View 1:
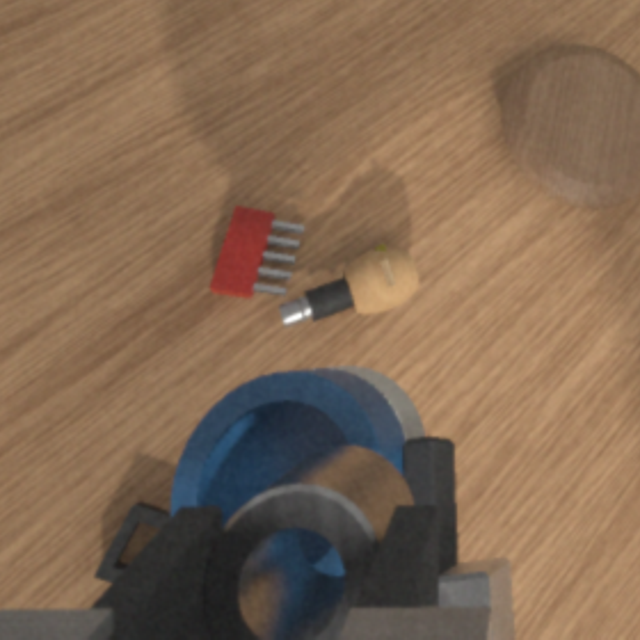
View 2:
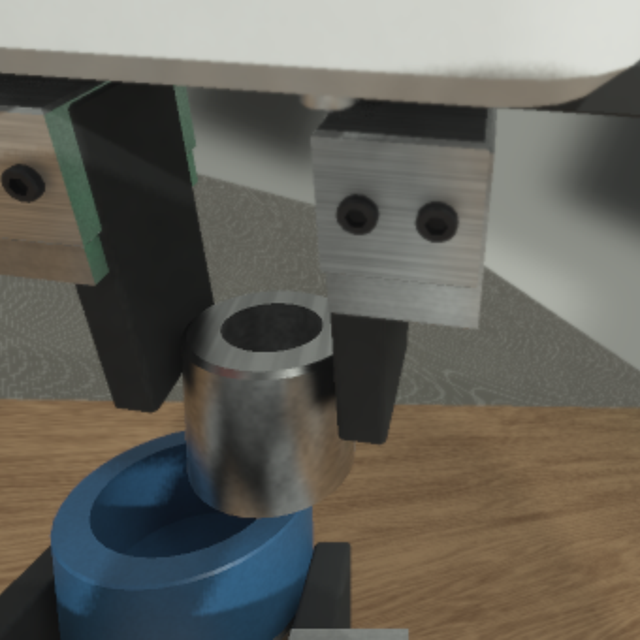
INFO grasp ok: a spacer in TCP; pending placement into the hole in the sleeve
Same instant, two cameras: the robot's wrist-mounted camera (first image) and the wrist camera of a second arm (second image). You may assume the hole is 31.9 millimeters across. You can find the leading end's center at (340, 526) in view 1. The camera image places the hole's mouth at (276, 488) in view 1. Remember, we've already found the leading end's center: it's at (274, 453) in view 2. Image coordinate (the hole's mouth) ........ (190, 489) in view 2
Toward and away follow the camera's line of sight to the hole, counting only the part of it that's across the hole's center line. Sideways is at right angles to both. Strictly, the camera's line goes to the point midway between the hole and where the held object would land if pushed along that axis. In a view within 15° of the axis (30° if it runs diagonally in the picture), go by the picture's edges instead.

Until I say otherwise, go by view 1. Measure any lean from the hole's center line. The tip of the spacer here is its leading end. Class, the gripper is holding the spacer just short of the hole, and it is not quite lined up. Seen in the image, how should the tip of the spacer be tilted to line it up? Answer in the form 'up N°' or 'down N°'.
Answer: down 7°

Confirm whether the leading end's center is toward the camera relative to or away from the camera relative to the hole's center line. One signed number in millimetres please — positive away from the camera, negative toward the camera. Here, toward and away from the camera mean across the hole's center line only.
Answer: -14.0

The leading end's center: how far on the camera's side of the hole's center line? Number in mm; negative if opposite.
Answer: 14.0

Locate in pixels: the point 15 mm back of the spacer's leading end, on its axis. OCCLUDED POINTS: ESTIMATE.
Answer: (311, 561)

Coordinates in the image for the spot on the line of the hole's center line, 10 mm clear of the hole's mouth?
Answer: (251, 498)

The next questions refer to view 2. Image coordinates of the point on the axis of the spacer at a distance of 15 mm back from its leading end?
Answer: (273, 373)

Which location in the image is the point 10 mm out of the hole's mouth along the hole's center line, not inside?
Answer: (187, 438)

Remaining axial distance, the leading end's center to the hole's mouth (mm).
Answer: 11.2 mm

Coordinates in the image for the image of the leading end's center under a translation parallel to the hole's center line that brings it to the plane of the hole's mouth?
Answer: (276, 514)

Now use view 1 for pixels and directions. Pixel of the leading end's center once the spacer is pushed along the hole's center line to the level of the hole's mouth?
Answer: (361, 512)

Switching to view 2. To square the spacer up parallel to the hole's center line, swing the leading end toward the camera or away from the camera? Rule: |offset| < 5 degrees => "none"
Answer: Toward

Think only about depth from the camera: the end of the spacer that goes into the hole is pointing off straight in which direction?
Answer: Away from the camera
